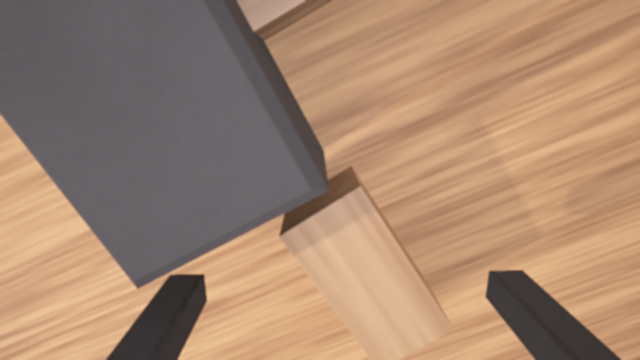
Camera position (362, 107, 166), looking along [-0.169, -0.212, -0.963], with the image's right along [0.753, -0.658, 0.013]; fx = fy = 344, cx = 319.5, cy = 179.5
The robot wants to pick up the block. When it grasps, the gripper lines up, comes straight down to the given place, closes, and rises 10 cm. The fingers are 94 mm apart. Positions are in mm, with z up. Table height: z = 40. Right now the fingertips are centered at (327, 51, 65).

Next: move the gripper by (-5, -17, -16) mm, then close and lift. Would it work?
Yes.

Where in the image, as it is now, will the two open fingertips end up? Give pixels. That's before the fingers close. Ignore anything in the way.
(241, 299) and (479, 296)

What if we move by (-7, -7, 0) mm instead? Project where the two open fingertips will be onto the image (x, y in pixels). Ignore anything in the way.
(207, 313) and (482, 309)

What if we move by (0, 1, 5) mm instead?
(198, 294) and (492, 290)
